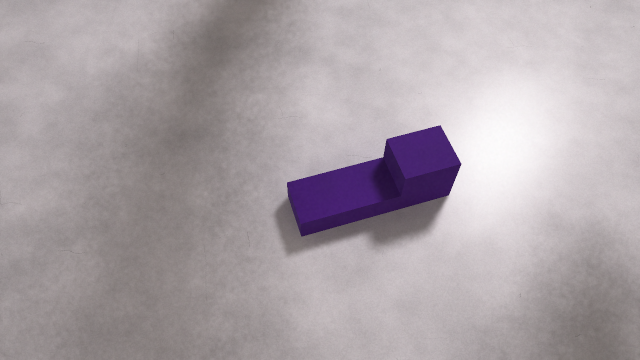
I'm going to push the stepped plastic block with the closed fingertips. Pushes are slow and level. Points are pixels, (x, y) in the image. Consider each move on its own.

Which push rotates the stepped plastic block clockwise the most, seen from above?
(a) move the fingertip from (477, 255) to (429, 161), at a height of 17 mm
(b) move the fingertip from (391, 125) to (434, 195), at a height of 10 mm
(b)

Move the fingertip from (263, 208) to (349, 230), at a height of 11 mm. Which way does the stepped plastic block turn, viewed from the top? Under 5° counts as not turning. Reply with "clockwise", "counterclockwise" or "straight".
counterclockwise

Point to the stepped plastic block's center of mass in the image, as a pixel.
(384, 180)

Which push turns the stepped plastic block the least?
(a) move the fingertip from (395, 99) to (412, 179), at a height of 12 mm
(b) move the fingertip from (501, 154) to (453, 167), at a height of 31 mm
(b)

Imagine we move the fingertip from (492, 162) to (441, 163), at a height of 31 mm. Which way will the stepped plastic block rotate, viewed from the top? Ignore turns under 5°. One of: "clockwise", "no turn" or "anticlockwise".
no turn

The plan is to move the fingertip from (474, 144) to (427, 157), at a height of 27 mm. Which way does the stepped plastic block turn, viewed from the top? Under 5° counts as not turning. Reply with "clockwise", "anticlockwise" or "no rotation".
no rotation

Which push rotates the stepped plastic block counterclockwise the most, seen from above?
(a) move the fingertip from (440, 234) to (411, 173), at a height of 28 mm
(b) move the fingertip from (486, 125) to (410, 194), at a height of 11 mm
(a)
